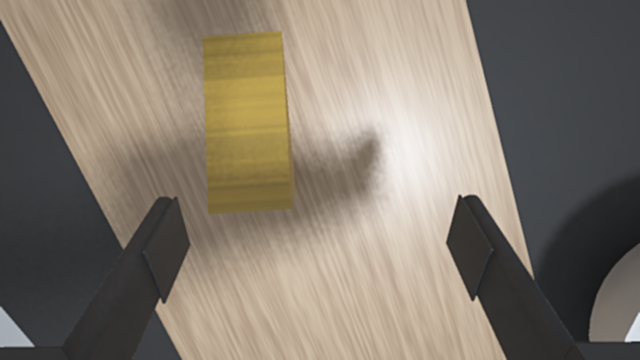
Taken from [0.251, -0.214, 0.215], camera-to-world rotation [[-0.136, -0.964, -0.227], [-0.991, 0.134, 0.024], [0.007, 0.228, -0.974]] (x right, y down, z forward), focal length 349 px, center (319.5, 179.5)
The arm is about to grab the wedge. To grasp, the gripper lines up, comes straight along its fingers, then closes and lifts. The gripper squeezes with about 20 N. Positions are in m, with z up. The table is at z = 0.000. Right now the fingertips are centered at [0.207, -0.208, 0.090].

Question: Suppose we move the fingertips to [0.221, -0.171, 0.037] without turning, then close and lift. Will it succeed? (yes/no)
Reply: no

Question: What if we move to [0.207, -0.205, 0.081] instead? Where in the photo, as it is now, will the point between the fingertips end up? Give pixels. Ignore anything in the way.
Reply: [310, 214]

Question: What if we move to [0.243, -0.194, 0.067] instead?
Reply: [274, 125]
